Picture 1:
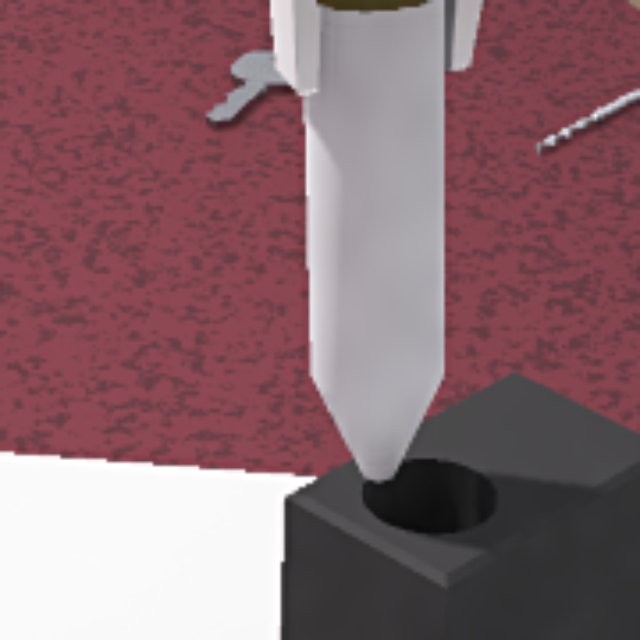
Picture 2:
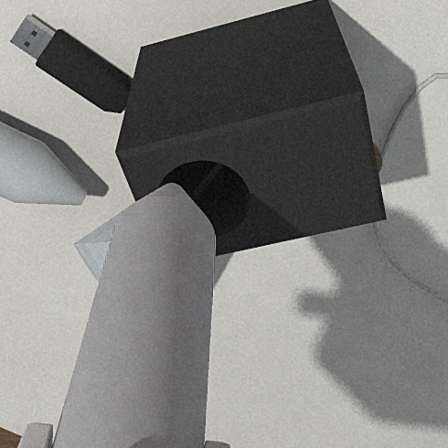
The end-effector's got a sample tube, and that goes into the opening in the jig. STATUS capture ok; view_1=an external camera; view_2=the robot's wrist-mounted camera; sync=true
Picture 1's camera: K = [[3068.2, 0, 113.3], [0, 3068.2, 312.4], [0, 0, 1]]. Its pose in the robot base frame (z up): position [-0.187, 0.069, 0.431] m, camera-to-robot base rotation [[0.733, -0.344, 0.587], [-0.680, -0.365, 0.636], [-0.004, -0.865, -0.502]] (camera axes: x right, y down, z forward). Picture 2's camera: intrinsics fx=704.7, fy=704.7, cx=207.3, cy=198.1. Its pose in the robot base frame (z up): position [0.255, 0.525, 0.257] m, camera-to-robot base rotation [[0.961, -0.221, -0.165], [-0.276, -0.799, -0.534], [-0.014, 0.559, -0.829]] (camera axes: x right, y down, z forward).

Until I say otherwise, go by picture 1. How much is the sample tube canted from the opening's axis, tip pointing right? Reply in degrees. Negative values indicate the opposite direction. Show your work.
Tip at (378, 472)
50 mm back along its center line: (376, 256)
If it were straight, that would be at (388, 259)
The difference has a component of 12.8 px left
At about 5.09 px/mm, that's 12.8 / 5.09 = 2.5 mm
Its rear end leans asin(2.5 / 50) = 3° that way, so its tip points right
Answer: +3
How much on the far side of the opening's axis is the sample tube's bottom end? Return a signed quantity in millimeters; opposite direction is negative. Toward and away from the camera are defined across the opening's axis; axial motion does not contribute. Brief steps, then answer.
Picture 1: tip at (378, 472), opening at (430, 495)
Picture 2: tip at (172, 192), opening at (203, 200)
Let g be the gap along the axis, d the offset away from picture 1's camera, and s the offset to the right in picture 1
s ≈ -10.7 mm
In picture 1 it looks 4.1 mm out along the axis: 0.84 g + 0.55 d + 0.01 s = 4.1
In picture 2 it looks -2.0 mm out along the axis: 0.56 g - 0.71 d + 0.43 s = -2.0
Solving: g = 4.9 mm, d = 0.2 mm
Answer: +0.2
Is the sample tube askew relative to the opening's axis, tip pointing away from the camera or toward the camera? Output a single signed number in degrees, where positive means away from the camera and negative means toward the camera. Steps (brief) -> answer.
If it were straight, the sample tube would be seen about 57° from end-on
It's seen about 59° from end-on
Its rear end leans 59 - 57 = 2° away from the camera, so its tip points toward the camera
Answer: -2
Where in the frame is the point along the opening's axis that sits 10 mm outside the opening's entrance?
(432, 454)
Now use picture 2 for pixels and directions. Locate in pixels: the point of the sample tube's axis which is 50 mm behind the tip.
(153, 304)
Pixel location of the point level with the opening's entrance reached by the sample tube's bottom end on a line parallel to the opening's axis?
(173, 183)
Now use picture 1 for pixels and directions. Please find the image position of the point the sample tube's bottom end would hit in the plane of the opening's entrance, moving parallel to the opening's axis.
(377, 492)
